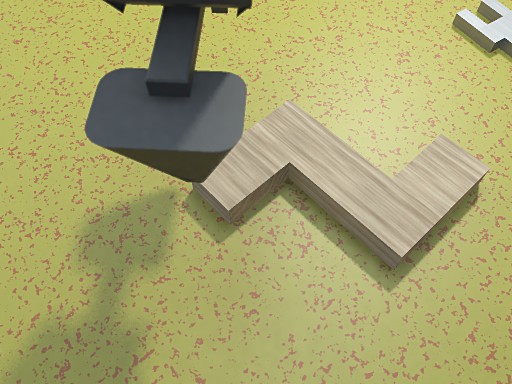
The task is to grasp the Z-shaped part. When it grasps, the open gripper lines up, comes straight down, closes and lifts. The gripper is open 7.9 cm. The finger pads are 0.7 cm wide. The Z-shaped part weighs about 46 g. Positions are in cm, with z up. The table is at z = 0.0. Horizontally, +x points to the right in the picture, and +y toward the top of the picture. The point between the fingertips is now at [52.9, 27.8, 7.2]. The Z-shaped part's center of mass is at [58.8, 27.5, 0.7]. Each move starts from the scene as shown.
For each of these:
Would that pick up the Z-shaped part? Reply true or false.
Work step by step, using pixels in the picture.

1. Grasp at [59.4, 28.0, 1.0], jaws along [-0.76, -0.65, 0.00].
Open fingertips: [293, 211] and [402, 125]
Their height above the table: 1.0 cm
Way in: clear.
The fingers overlap it by 0.5 cm from their tips.
Width at the pads: 2.9 cm
Once gripped, the pads press on it head-on.
Weight: about 46 g
Center of mass: [338, 178], 0.1 cm horizontally from the middle of where it's gripped
The pads can hold that.
Answer: true

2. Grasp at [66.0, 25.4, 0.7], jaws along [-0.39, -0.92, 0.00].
Open fingertips: [478, 288] and [505, 153]
Their height above the table: 0.7 cm
Way in: clear.
Between the pads: nothing. They close 0.4 cm to the side of it.
Answer: false

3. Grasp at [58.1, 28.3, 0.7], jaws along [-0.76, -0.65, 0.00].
Open fingertips: [265, 209] and [376, 125]
Their height above the table: 0.7 cm
Way in: clear.
The fingers overlap it by 0.8 cm from their tips.
Width at the pads: 2.8 cm
Once gripped, the pads press on it head-on.
Weight: about 46 g
Center of mass: [338, 178], 1.0 cm horizontally from the middle of where it's gripped
The pads can hold that.
Answer: true

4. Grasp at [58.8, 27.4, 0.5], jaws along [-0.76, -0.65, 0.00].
Open fingertips: [279, 227] and [389, 140]
Their height above the table: 0.5 cm
Way in: clear.
The fingers overlap it by 1.0 cm from their tips.
Width at the pads: 2.8 cm
Once gripped, the pads press on it head-on.
Weight: about 46 g
Center of mass: [338, 178], 0.1 cm horizontally from the middle of where it's gripped
The pads can hold that.
Answer: true

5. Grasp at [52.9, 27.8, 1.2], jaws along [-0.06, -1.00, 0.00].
Open fingertips: [211, 239] and [227, 106]
Their height above the table: 1.2 cm
Way in: clear.
The fingers overlap it by 0.2 cm from their tips.
They meet a corner or a slope.
That's too steep for friction to hold.
Answer: false

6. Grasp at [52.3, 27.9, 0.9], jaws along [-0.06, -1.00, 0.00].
Open fingertips: [199, 241] and [217, 109]
Their height above the table: 0.9 cm
Way in: clear.
The fingers overlap it by 0.6 cm from their tips.
They meet a corner or a slope.
That's too steep for friction to hold.
Answer: false
